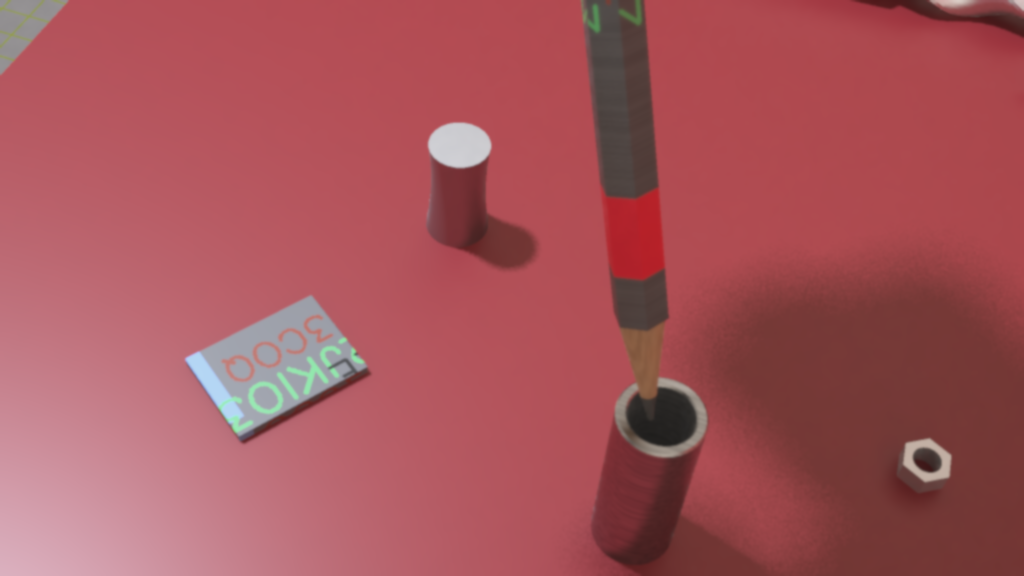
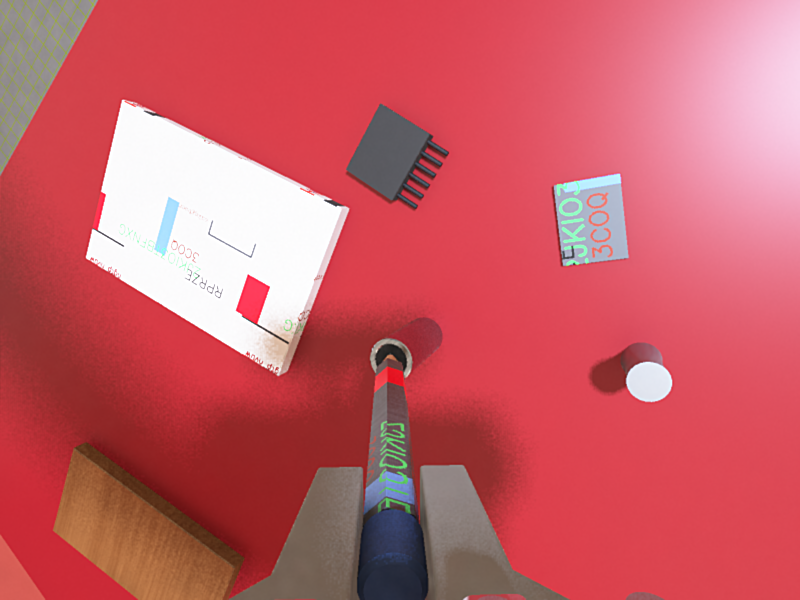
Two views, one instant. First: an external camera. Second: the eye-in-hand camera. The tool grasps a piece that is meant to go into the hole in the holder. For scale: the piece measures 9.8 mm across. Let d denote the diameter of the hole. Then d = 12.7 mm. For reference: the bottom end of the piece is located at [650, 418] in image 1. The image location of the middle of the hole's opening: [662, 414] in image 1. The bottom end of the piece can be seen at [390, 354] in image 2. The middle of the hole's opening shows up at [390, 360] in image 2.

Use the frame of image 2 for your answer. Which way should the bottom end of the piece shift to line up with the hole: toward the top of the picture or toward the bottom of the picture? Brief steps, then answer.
Leading end at [390, 354], hole at [390, 360]
Gap along the axis ≈ 0.3 mm
Pushed straight in, it lands at [390, 354]
Its miss has a component of 6.3 px toward the top of the picture
Scale that way ≈ 2.59 px/mm
Offset = 6.3 / 2.59 = 2.4 mm
Answer: down

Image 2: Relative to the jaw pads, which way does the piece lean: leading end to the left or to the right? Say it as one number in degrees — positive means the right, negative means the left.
0

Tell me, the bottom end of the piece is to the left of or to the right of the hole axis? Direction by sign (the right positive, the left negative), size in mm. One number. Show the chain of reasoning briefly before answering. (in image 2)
Leading end at [390, 354], hole at [390, 360]
Gap along the axis ≈ 0.3 mm
Pushed straight in, it lands at [390, 354]
Its miss has a component of 0.2 px to the right
Scale that way ≈ 2.51 px/mm
Offset = 0.2 / 2.51 = 0.1 mm
Answer: 0.1

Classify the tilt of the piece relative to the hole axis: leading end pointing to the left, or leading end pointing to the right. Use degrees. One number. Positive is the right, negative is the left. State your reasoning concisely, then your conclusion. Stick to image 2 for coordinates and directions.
Leading end at [390, 354]
50 mm back along its center line: [390, 400]
If it were straight, that would be at [326, 400]
The difference has a component of 59.9 px to the right
At about 3.3 px/mm, that's 59.9 / 3.3 = 18.2 mm
Its rear end leans asin(18.2 / 50) = 21° that way, so its leading end points to the left
Answer: -21
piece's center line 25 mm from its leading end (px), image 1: [640, 303]
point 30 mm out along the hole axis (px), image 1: [689, 314]
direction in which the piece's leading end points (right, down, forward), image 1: [0.13, 0.83, 0.54]
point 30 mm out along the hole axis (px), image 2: [356, 385]
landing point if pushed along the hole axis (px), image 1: [650, 419]

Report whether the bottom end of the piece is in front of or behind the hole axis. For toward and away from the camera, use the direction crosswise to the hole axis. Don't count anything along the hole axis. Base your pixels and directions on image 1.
in front

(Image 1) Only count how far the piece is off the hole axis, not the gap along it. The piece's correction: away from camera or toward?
Away from the camera.
